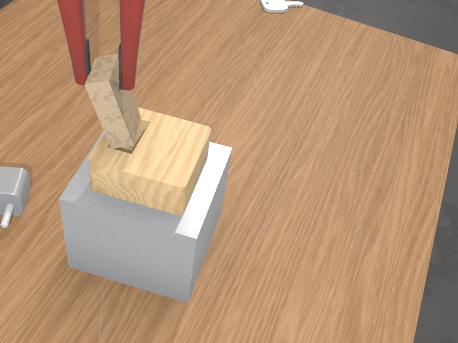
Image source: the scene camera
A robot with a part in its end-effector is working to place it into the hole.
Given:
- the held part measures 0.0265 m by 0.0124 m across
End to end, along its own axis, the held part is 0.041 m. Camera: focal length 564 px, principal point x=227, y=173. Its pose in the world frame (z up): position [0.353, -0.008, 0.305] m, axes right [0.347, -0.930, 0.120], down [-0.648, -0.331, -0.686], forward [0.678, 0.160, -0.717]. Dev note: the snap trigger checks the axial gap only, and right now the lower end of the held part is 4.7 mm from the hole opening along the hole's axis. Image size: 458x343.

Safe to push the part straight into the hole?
Not yet. Swing the part's top 17° right and 8° to the near side, pivoting on its tip. Twist it 14° clockwise, as seen from its top. Shift the part 1.5 mm right and 3.6 mm to the far side. Then slide it straight in.

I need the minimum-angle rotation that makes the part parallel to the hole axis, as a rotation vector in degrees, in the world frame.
[19, 1, 0]

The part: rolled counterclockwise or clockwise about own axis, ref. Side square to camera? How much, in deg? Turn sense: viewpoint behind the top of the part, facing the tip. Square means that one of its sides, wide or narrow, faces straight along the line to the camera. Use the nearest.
clockwise, 21°

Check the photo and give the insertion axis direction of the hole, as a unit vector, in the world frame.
[0.00, 0.00, -1.00]

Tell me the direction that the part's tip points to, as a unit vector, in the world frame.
[0.02, -0.32, -0.95]

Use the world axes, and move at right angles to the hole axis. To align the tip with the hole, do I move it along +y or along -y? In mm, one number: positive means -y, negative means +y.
-0.4

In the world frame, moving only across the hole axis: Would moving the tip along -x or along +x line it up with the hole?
+x
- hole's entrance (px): x=129, y=134
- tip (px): x=126, y=132
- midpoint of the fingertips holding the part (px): x=105, y=85
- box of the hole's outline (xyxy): [107, 115, 150, 154]
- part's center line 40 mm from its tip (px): x=102, y=69
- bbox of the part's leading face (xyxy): [111, 116, 140, 149]
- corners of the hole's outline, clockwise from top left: x=127, y=115, x=150, y=121, x=131, y=154, x=107, y=147
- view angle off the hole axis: 47°
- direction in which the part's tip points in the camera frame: [0.19, 0.74, 0.64]
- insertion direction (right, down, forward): [-0.12, 0.69, 0.72]
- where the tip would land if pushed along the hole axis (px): x=126, y=138
